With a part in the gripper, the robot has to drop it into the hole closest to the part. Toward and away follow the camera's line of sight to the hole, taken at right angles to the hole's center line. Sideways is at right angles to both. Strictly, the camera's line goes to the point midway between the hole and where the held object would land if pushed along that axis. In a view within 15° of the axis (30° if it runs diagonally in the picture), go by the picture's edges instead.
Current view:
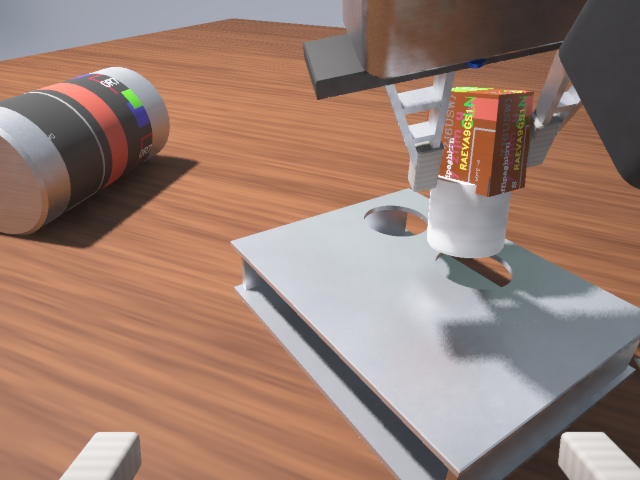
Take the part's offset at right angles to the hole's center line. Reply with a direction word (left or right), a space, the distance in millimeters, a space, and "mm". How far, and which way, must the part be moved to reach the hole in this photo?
right 5 mm
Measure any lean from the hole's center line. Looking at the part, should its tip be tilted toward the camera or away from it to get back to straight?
away
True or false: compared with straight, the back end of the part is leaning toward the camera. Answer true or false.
false
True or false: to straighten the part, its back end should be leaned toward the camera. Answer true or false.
true
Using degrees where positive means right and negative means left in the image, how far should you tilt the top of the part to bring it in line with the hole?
6°
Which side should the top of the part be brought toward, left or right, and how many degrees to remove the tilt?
Right, 6°
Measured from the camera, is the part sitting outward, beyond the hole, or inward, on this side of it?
Inward
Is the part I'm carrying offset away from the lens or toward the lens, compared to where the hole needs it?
It's offset toward the lens.
